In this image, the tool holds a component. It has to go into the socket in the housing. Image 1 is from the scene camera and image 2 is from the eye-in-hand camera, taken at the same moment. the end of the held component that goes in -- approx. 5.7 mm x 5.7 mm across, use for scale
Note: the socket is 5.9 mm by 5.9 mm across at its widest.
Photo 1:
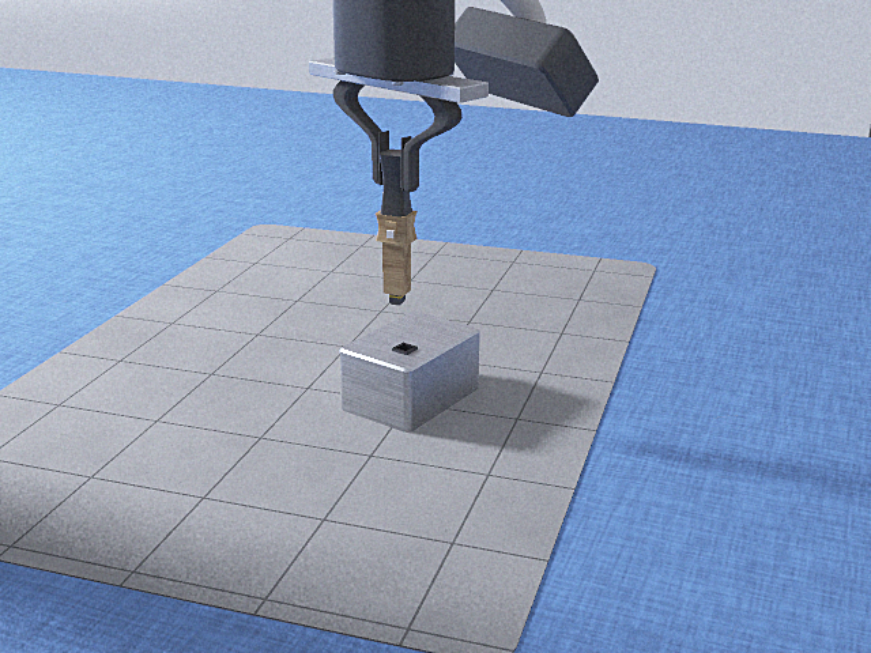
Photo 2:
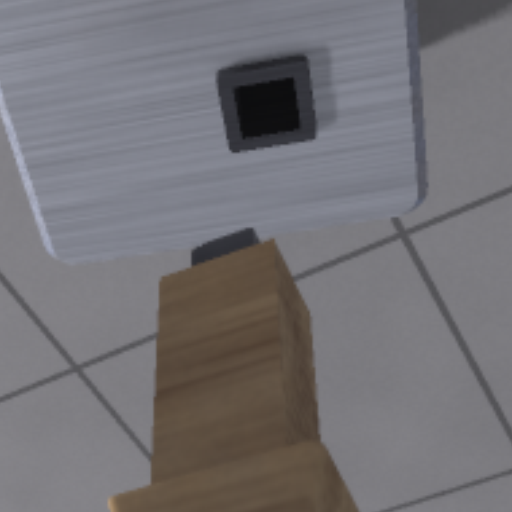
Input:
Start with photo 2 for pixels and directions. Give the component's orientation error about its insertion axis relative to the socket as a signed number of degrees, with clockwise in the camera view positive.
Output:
-13°

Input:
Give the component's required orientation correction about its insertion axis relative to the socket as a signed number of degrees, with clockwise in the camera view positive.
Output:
13°

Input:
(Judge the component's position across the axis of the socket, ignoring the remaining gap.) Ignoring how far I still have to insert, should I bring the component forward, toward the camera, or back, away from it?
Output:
I should bring it forward.

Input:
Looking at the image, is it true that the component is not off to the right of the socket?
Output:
Yes

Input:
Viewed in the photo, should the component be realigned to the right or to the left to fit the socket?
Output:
Right

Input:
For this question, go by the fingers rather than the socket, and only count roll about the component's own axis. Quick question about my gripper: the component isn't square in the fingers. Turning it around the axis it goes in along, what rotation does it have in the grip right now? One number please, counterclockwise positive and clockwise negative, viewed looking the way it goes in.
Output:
21°

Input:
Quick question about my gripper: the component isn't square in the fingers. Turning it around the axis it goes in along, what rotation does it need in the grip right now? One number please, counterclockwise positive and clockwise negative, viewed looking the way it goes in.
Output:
-21°
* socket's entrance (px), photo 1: [404, 347]
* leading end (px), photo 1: [397, 303]
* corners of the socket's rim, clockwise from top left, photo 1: [395, 348], [403, 343], [413, 346], [406, 351]
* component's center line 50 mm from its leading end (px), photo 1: [396, 197]
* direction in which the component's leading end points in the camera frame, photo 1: [0.00, 0.92, 0.38]
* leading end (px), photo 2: [234, 253]
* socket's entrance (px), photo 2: [267, 108]
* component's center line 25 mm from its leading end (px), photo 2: [238, 461]
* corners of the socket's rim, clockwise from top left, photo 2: [232, 87], [293, 76], [301, 129], [241, 139]
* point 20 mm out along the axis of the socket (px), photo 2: [274, 231]
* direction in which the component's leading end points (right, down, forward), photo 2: [0.06, -0.72, 0.69]
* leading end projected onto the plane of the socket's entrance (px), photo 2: [232, 121]
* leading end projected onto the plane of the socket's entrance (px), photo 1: [397, 346]

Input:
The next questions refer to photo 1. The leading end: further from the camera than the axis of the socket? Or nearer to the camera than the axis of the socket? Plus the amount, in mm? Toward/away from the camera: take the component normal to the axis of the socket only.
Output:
further, 1.6 mm

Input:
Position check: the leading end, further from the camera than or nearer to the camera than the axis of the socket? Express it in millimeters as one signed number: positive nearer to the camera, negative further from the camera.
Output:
-1.6
